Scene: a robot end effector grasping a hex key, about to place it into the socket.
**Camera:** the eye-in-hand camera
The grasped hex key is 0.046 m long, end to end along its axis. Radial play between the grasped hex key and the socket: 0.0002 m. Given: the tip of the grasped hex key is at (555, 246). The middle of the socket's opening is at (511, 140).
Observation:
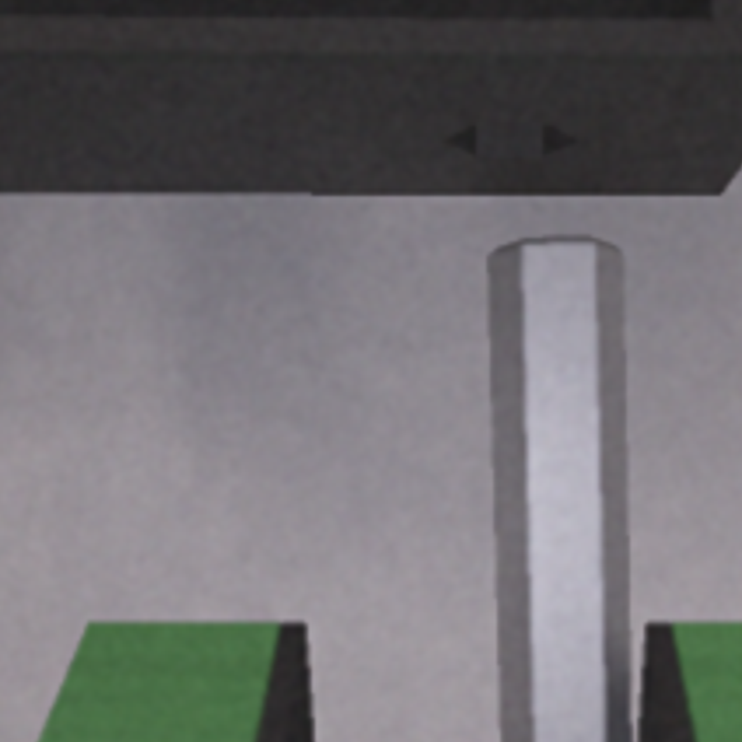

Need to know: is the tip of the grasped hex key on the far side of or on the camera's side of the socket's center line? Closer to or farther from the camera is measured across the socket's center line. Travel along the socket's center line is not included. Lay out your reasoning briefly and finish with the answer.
Tip at (555, 246), socket at (511, 140)
Gap along the axis ≈ 7.3 mm
Pushed straight in, it lands at (555, 110)
Its miss has a component of 30.1 px towards the camera
Scale that way ≈ 5.11 px/mm
Offset = 30.1 / 5.11 = 5.9 mm
=> camera's side
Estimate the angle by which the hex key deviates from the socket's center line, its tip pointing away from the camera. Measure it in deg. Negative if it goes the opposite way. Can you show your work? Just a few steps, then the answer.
If it were straight, the hex key would be seen about 78° from end-on
It's seen about 80° from end-on
Its rear end leans 80 - 78 = 2° away from the camera, so its tip points towards the camera
=> -2
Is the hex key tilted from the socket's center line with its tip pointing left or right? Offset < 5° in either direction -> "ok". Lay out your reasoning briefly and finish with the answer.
Tip at (555, 246)
20 mm back along its center line: (563, 612)
If it were straight, that would be at (553, 613)
The difference has a component of 9.7 px right
At about 18.03 px/mm, that's 9.7 / 18.03 = 0.5 mm
Its rear end leans asin(0.5 / 20) = 1° that way, so its tip points left
=> ok
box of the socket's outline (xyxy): [446, 123, 575, 156]
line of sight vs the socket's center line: 75°
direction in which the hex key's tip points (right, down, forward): [-0.03, -1.00, -0.09]
